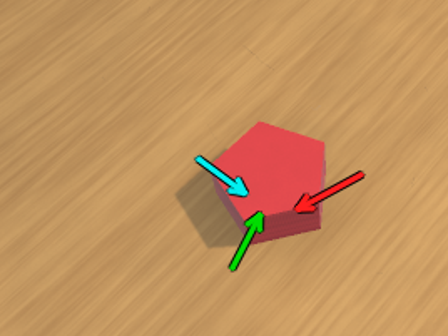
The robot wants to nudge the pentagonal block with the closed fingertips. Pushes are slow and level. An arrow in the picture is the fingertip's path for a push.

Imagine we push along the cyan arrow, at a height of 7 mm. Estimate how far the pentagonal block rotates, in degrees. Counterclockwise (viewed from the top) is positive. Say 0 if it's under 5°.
31
